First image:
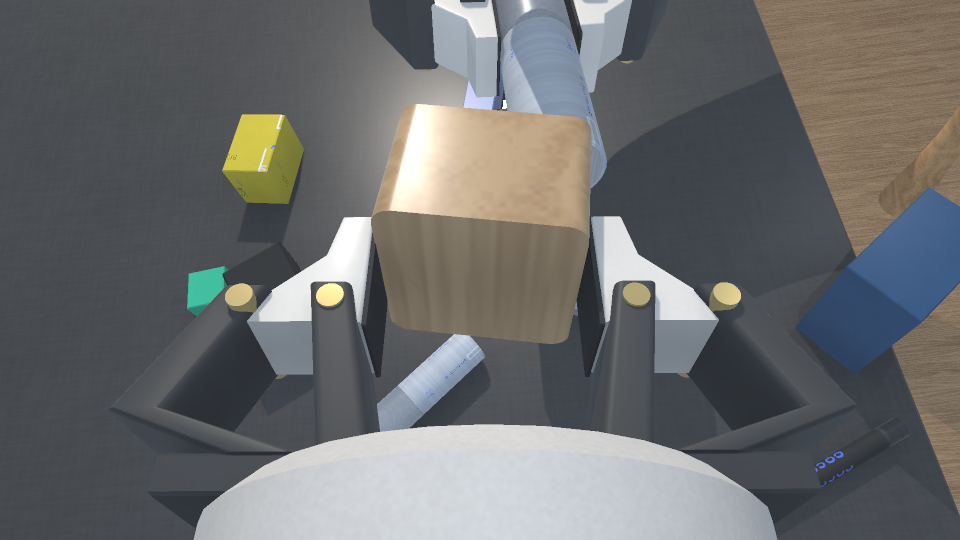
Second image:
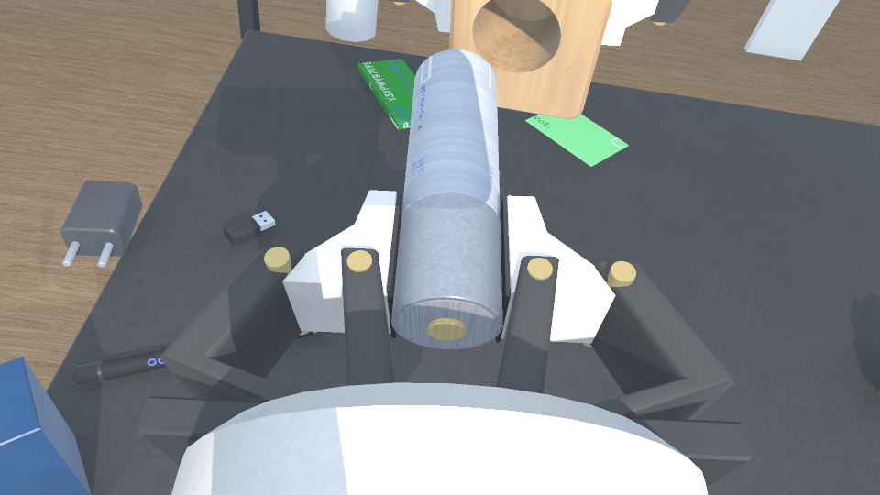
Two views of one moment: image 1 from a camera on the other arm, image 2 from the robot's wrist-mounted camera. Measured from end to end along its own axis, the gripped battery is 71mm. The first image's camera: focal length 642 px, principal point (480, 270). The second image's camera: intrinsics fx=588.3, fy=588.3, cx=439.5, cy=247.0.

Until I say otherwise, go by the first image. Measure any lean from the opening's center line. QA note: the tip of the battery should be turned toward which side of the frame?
Left

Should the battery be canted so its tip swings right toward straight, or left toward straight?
Left

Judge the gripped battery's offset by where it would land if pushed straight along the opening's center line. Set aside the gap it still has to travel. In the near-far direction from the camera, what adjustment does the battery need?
Move it nearer the camera.

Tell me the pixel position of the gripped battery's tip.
(562, 170)

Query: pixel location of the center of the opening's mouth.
(504, 162)

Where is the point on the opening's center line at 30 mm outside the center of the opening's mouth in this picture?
(515, 74)

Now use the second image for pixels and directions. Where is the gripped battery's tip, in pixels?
(455, 83)

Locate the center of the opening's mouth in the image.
(515, 35)

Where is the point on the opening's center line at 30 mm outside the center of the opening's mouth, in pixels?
(495, 114)

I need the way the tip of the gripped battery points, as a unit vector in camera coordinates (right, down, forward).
[0.04, -0.81, 0.58]

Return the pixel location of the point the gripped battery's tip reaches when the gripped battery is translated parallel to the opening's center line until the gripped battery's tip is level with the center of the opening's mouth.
(462, 61)

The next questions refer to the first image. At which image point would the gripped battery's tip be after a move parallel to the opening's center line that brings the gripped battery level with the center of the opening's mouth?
(560, 200)

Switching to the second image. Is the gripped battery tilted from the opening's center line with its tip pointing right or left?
left

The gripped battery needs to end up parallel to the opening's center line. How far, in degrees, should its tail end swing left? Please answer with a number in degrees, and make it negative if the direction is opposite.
10.8
